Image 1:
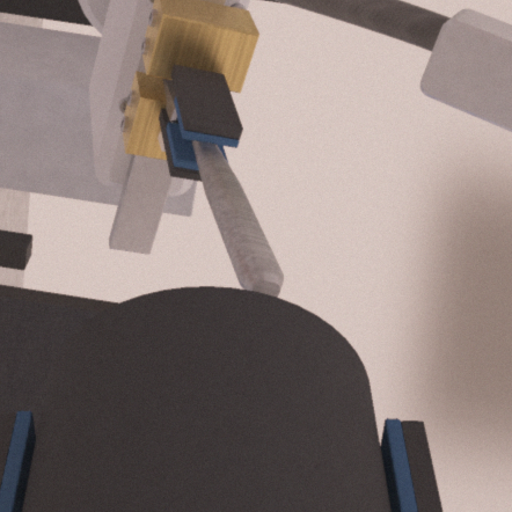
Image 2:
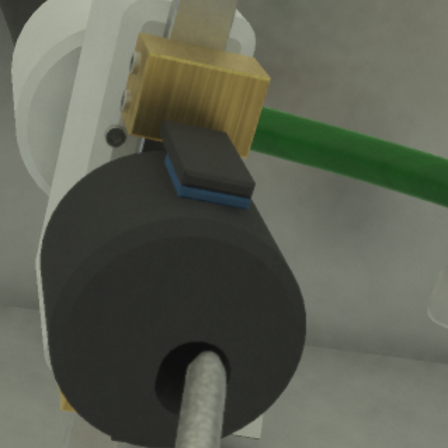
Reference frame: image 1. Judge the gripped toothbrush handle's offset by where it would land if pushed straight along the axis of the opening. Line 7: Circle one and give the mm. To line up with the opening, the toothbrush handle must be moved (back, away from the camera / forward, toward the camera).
Forward, toward the camera, 6.0 mm
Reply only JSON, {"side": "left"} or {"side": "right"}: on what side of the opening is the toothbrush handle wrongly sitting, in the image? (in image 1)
{"side": "right"}
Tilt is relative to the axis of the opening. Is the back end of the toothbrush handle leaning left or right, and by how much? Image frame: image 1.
Left, 10°
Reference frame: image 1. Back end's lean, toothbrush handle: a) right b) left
b
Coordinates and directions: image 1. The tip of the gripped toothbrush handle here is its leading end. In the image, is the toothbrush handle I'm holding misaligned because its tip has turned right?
Yes
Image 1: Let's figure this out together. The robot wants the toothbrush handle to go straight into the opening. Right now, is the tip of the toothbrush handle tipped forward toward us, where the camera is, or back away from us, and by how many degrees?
Forward toward us, 12 degrees.
